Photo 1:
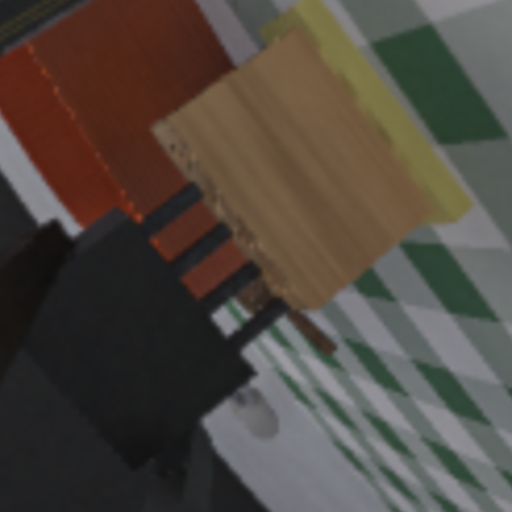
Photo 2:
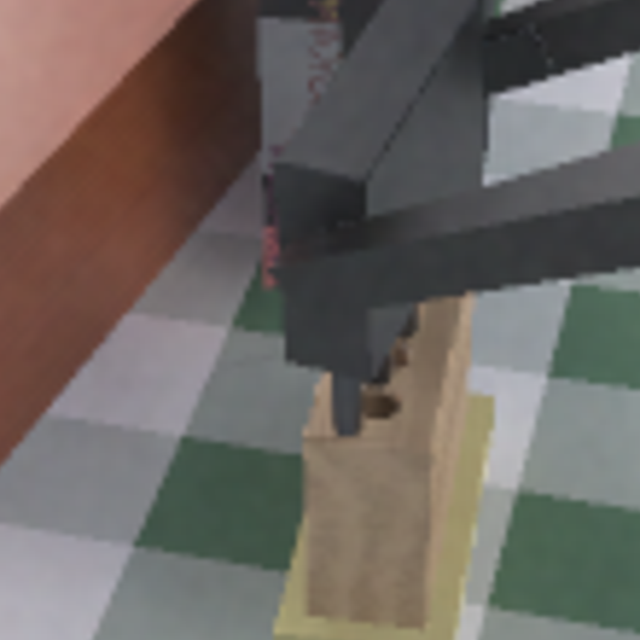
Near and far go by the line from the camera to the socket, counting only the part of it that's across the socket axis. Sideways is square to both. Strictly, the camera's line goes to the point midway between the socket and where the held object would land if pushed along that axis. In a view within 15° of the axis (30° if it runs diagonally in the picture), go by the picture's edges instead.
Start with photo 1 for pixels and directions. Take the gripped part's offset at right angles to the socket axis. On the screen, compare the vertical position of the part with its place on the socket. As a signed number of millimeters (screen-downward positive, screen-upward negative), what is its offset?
+4.7 mm
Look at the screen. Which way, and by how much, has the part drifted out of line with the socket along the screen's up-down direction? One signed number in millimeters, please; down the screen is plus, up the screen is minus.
+4.7 mm
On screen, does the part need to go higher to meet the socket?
Yes
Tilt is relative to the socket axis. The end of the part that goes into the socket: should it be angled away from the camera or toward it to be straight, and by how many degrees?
Away from the camera, 2°
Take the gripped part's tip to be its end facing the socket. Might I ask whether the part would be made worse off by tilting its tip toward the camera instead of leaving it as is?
Yes
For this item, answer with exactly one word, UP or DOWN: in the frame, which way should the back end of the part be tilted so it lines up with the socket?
UP
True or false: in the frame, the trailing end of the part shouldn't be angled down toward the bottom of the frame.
True
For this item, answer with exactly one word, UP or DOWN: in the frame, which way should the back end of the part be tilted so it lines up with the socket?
UP
